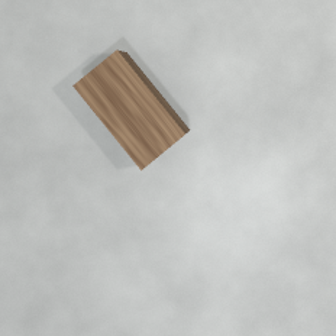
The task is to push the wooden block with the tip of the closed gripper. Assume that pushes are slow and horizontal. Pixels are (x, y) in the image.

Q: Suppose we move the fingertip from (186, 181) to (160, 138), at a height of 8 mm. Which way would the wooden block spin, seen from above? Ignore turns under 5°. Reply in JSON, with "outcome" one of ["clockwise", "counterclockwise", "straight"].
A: {"outcome": "straight"}
